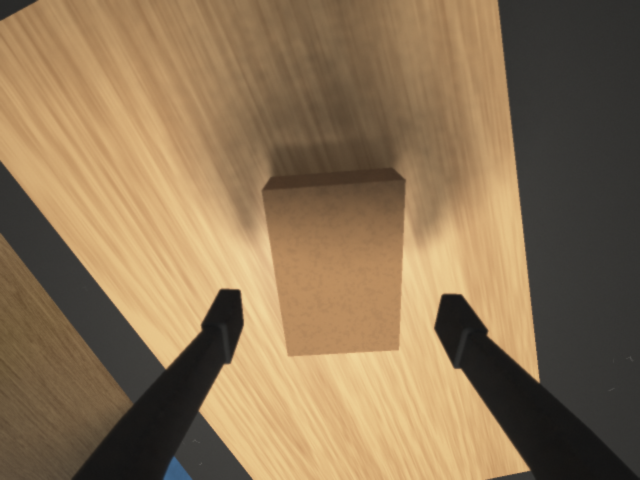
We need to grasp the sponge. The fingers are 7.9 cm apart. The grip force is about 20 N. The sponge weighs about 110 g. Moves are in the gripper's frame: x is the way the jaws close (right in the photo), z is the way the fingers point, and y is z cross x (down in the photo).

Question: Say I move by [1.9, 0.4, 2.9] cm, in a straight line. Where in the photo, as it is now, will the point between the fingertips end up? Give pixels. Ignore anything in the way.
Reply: [374, 280]

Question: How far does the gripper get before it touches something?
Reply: About 2.6 cm
